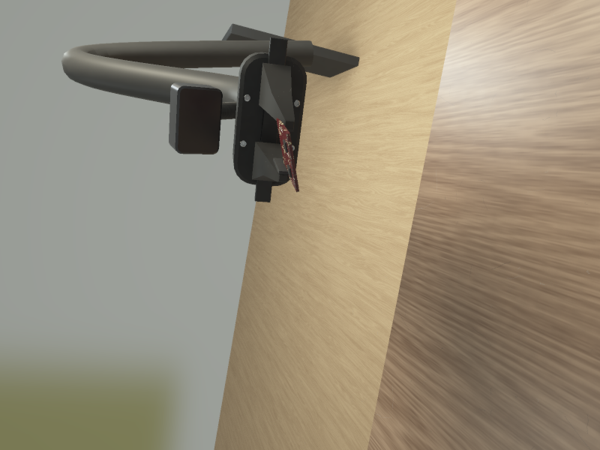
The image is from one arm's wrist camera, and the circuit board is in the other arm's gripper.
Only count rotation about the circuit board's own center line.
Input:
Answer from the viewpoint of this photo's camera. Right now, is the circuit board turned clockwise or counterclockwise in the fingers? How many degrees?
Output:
counterclockwise, 16 deg
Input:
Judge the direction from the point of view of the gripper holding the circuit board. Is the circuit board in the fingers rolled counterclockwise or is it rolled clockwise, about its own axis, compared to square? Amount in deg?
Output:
clockwise, 16 deg
